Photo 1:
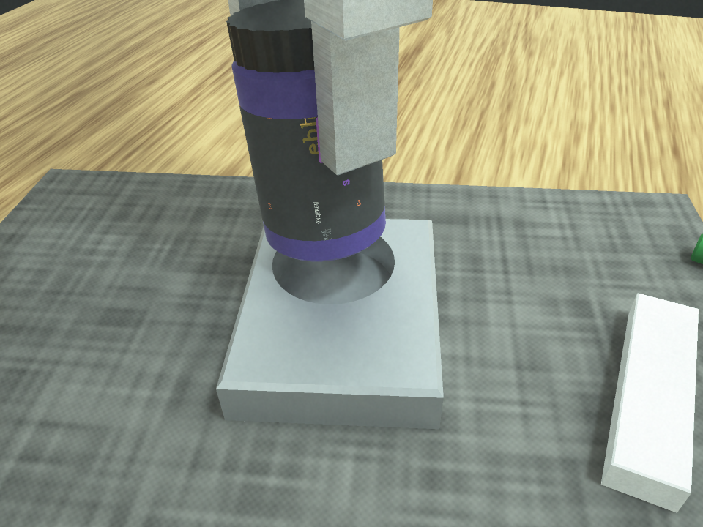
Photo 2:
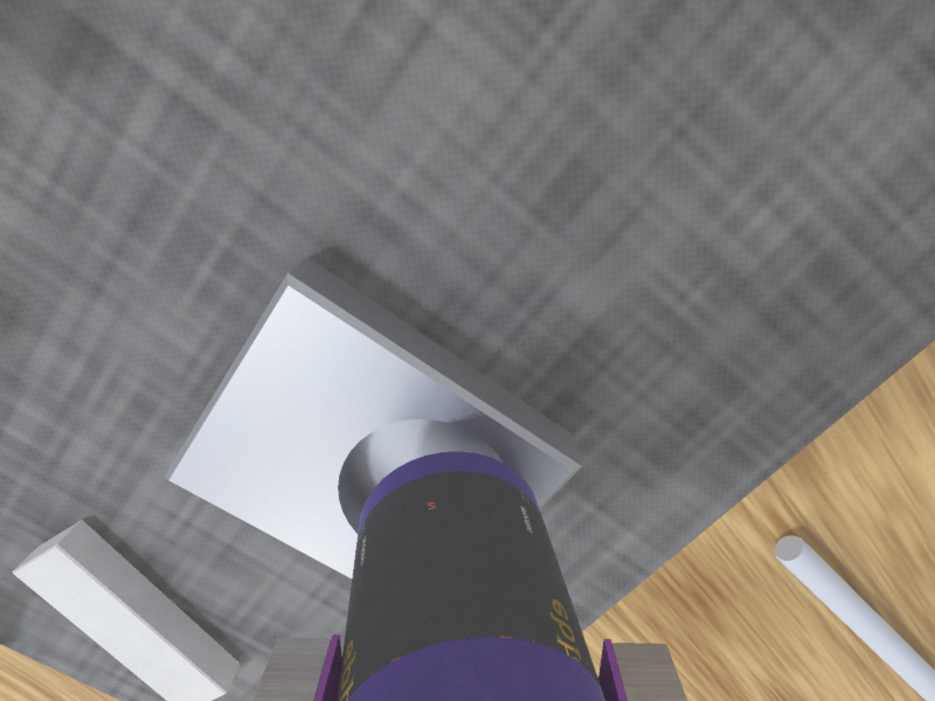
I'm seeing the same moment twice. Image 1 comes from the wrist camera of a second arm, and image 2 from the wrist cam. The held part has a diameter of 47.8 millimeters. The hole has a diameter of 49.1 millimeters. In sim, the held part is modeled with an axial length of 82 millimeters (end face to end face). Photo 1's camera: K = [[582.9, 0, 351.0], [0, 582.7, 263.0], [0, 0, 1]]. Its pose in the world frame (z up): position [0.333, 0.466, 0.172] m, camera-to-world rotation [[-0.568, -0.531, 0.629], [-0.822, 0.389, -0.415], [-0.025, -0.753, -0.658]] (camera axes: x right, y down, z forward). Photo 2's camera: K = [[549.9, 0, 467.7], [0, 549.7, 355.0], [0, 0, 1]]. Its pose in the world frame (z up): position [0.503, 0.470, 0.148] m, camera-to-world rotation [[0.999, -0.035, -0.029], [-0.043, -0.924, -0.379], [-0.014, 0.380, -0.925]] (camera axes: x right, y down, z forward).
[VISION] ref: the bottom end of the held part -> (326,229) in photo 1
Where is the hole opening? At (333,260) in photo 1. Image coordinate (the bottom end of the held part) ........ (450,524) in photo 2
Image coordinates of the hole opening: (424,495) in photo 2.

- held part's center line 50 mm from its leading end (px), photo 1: (310,108)
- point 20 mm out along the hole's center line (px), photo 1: (331,221)
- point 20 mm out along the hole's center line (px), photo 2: (417,544)
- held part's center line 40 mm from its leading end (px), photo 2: (464,656)
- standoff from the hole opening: 10 mm
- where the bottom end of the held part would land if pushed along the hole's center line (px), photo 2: (451,500)
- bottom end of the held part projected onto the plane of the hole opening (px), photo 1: (327,249)
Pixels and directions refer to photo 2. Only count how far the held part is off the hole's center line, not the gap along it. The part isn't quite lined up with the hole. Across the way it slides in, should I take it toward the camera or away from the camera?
toward
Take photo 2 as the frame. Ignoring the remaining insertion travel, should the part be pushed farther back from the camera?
No.
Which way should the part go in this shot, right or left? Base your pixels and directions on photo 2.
It should go left.
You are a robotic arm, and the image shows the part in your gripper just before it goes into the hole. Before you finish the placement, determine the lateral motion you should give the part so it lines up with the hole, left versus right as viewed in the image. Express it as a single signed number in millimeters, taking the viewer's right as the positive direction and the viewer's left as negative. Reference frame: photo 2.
-8 mm
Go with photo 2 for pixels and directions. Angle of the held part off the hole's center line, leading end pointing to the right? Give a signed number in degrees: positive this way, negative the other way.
-6.6
